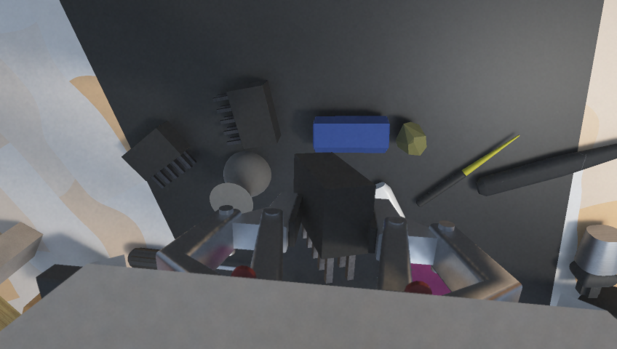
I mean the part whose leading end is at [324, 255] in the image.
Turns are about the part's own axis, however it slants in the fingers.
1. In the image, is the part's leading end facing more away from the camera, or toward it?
away
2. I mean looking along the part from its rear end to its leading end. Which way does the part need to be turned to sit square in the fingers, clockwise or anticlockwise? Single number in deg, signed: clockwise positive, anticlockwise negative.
21
